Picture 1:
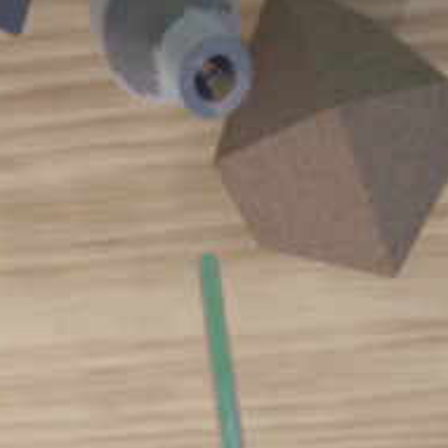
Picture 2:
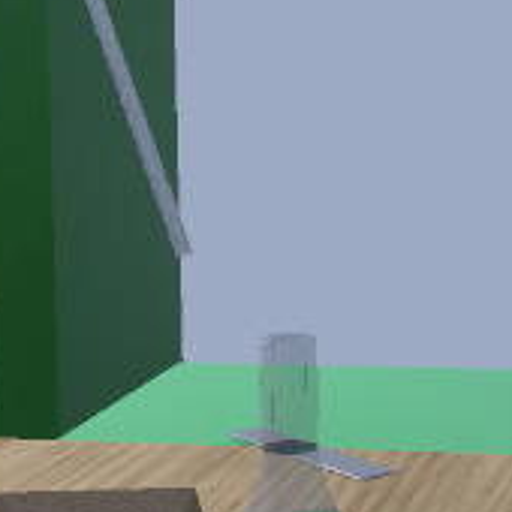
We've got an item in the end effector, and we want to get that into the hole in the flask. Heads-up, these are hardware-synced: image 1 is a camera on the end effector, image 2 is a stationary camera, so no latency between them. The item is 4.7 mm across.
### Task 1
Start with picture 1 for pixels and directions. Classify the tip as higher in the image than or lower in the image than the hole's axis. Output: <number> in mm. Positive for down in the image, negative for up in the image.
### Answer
30.9
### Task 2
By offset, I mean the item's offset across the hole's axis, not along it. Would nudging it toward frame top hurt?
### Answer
No
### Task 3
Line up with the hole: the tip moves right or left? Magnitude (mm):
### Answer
1.7 mm right
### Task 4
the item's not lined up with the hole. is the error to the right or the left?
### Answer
to the left
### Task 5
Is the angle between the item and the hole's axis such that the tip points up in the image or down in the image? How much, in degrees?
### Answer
20° up
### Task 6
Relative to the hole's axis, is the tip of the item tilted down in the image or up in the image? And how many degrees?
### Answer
20° up
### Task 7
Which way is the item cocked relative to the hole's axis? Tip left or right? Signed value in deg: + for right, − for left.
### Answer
2
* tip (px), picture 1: (206, 261)
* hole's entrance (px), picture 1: (215, 79)
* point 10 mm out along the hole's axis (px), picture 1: (225, 89)
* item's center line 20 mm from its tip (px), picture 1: (216, 329)
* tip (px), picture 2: (185, 255)
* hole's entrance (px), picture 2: (288, 337)
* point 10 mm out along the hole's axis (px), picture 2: (287, 302)
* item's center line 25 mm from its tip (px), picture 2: (155, 171)
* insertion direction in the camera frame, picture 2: [0.01, 1.00, 0.07]
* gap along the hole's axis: 22.2 mm
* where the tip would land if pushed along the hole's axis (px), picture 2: (186, 332)
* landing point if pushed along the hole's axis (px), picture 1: (189, 225)
